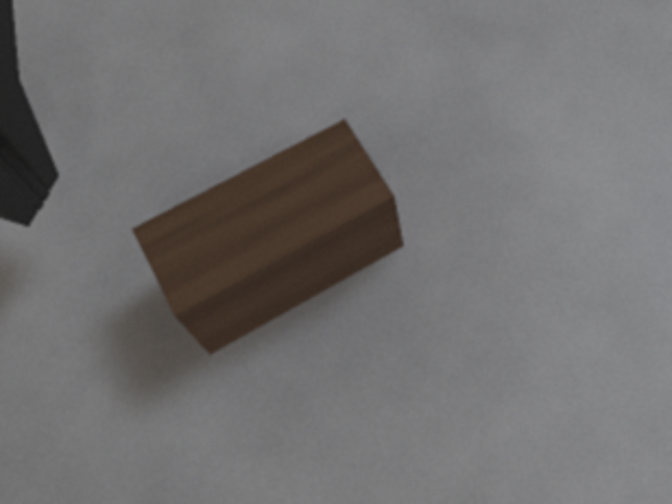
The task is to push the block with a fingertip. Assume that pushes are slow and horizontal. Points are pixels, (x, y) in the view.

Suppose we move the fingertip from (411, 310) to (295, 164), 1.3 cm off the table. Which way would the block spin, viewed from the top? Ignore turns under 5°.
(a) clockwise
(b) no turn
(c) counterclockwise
c
